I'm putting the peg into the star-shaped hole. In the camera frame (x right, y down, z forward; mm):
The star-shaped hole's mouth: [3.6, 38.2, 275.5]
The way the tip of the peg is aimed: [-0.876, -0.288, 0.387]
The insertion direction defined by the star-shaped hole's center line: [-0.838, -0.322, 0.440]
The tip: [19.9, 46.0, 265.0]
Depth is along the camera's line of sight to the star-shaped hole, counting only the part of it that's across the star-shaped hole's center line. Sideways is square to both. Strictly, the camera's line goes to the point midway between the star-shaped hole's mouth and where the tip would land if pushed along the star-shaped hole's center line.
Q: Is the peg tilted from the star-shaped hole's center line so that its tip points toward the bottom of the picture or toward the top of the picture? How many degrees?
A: 3° down
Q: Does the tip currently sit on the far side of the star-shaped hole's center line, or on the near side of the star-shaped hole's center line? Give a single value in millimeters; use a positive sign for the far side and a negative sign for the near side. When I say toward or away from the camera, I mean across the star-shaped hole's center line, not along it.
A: -1.2
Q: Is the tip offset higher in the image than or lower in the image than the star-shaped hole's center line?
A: lower
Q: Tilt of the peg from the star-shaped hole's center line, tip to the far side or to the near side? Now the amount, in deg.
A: 3° to the near side
